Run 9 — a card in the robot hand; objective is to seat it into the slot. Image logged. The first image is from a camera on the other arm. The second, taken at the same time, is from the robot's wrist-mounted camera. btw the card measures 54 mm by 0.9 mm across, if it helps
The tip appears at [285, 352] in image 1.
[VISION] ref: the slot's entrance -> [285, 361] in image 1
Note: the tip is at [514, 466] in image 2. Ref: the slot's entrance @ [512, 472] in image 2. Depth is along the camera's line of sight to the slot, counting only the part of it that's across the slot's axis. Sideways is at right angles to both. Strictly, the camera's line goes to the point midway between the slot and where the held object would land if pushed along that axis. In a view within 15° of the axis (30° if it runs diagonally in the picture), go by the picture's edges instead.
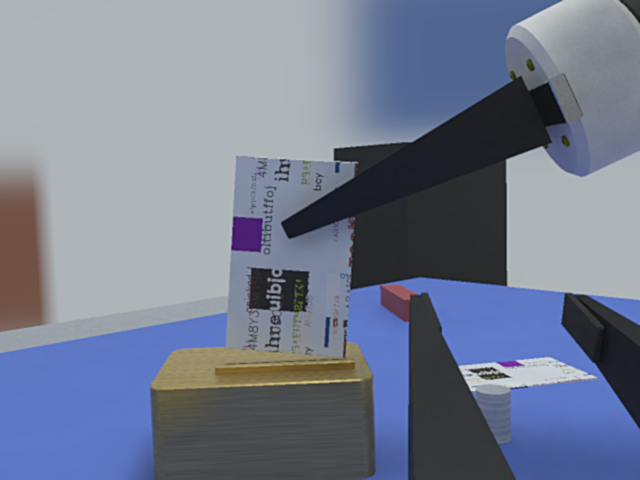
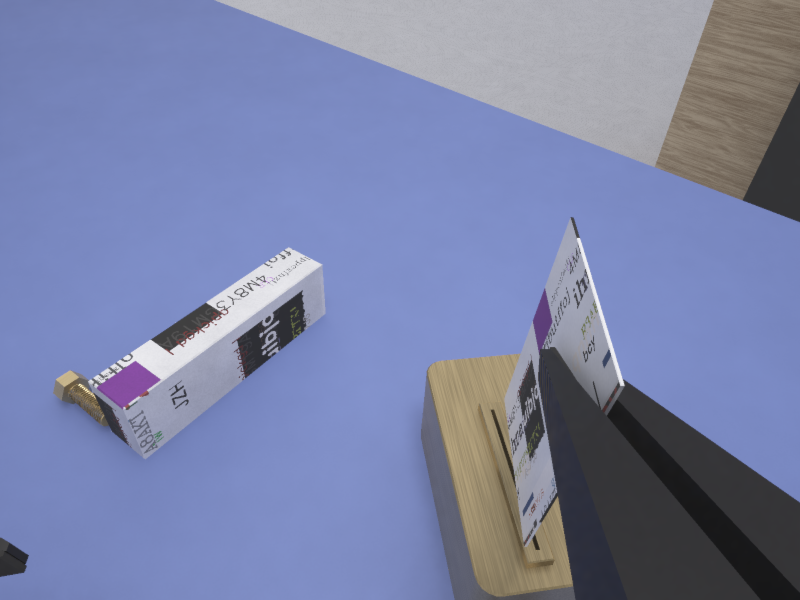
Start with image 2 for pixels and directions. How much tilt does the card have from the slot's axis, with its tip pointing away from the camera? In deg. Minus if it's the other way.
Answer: 4
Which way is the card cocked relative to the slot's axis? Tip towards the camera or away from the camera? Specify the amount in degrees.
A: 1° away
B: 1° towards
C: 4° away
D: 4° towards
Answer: C
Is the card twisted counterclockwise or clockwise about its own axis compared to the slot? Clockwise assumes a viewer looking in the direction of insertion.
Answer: clockwise
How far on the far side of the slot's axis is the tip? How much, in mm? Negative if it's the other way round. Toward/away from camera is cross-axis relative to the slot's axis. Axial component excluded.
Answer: -0.2
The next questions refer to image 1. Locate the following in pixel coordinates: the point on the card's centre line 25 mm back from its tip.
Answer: [288, 296]
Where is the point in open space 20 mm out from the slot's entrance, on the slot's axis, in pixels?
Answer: [283, 317]
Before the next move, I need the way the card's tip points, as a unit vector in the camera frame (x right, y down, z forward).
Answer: [-0.06, 1.00, 0.04]
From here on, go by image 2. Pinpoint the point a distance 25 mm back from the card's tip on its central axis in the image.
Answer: [532, 427]
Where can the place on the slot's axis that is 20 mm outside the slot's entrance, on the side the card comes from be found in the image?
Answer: [522, 438]
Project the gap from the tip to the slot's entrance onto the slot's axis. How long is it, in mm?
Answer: 4.2 mm
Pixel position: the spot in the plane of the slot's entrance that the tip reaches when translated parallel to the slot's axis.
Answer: [512, 473]
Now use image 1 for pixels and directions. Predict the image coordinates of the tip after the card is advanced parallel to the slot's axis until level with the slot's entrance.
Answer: [285, 361]
